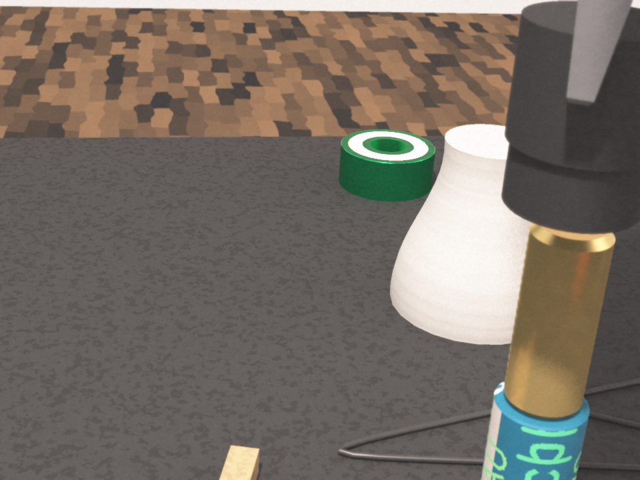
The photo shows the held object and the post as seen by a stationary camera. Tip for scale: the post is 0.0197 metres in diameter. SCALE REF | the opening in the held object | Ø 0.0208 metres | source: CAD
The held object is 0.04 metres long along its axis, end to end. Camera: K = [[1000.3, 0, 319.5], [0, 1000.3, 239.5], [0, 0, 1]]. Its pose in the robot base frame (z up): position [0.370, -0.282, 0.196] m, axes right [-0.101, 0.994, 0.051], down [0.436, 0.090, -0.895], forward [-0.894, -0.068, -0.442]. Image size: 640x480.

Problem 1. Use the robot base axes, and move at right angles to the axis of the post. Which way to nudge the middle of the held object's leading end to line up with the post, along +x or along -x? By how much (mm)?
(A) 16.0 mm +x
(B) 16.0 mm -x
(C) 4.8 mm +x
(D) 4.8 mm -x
B
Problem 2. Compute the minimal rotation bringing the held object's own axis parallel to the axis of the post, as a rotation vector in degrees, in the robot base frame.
[0, 0, 0]
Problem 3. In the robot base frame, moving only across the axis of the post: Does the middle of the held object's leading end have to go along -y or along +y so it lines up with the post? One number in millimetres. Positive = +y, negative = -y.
4.6
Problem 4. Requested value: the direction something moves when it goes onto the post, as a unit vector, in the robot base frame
[0.00, 0.00, -1.00]
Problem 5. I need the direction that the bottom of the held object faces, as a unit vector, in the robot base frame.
[0.00, 0.00, -1.00]
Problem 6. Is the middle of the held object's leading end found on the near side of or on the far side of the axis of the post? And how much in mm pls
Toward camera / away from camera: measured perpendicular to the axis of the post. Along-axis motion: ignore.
16.5 mm to the near side
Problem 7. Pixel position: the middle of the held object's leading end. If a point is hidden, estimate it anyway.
(570, 204)
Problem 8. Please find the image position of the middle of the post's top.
(573, 225)
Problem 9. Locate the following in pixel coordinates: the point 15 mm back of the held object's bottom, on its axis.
(582, 138)
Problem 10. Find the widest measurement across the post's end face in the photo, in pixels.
69
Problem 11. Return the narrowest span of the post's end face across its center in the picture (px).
27
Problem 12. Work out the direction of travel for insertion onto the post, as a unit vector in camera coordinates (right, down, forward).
[-0.05, 0.90, 0.44]
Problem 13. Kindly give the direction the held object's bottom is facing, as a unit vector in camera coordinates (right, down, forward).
[-0.05, 0.90, 0.44]
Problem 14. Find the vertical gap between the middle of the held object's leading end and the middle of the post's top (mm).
11.9
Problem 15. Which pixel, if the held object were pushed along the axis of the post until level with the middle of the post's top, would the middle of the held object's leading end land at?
(561, 254)
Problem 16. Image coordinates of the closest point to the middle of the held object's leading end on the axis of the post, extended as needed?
(582, 178)
